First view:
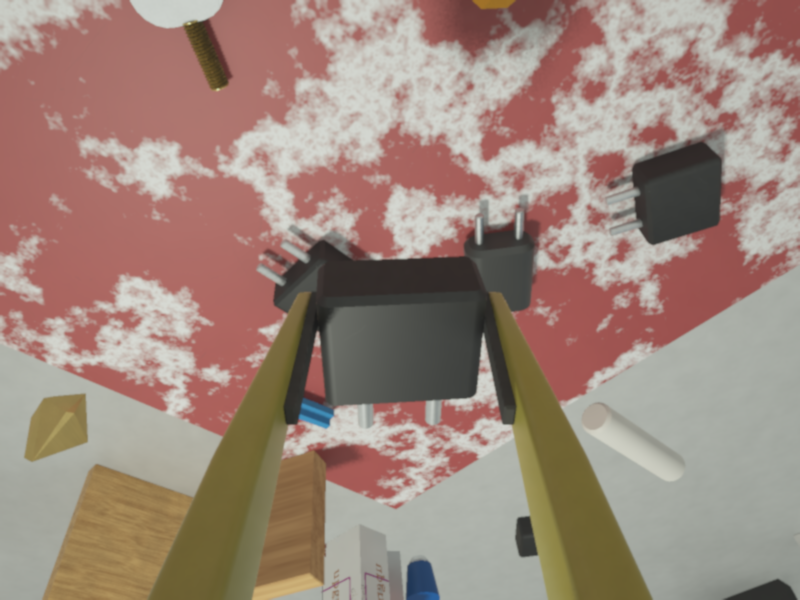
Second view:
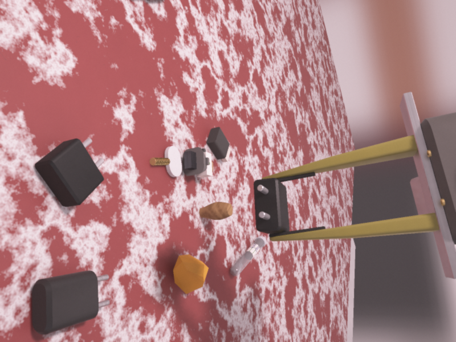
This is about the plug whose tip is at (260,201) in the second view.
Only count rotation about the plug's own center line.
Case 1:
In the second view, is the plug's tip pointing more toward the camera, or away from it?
toward
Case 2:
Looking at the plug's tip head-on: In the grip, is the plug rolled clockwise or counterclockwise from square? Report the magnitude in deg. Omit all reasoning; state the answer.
clockwise, 5°
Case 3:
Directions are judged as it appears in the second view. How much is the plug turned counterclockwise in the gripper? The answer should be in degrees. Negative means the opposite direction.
-5
